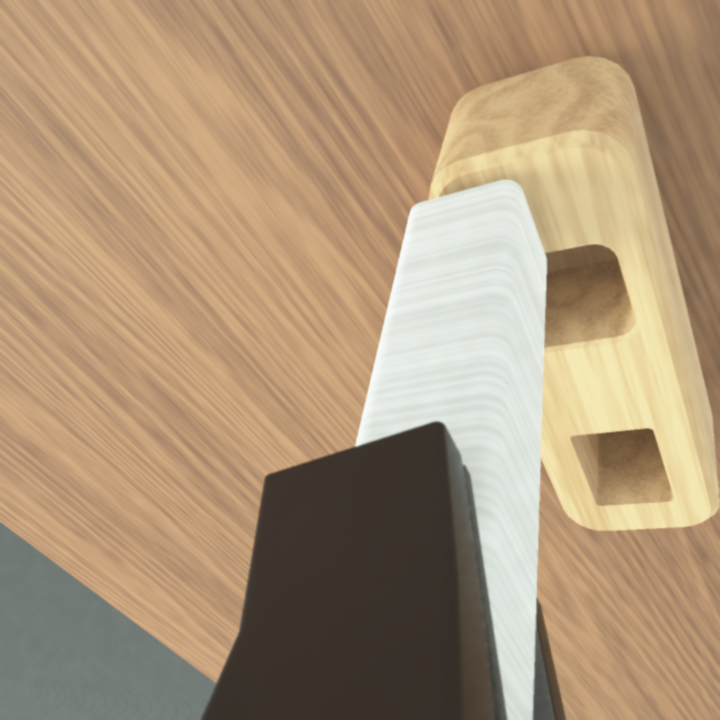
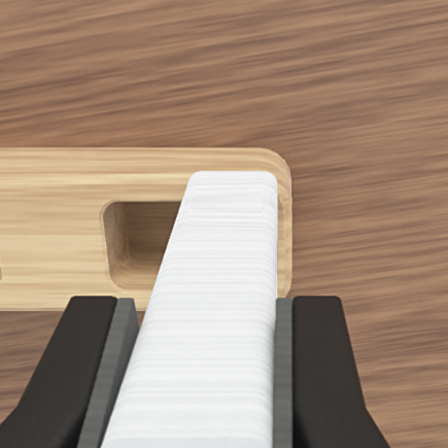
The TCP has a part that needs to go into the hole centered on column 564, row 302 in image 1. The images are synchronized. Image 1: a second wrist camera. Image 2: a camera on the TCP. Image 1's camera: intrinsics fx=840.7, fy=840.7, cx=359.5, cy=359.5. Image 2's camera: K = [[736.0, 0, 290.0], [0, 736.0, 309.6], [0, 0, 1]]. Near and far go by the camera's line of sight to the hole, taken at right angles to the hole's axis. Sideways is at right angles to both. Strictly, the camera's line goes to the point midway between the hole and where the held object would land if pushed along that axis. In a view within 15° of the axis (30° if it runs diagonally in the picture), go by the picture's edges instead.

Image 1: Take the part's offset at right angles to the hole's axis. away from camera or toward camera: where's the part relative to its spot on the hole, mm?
toward camera, 14.1 mm
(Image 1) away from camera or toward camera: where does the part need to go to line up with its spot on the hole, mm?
away from camera, 14.1 mm
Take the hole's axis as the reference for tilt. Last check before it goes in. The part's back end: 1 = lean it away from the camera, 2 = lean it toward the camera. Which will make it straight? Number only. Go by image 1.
1
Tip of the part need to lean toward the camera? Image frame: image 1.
Yes
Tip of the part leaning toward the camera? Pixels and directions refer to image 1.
No
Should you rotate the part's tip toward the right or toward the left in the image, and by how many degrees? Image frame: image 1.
Toward the right, 3°
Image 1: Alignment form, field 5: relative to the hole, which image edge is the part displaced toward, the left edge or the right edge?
Left edge
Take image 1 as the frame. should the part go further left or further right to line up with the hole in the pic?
further right
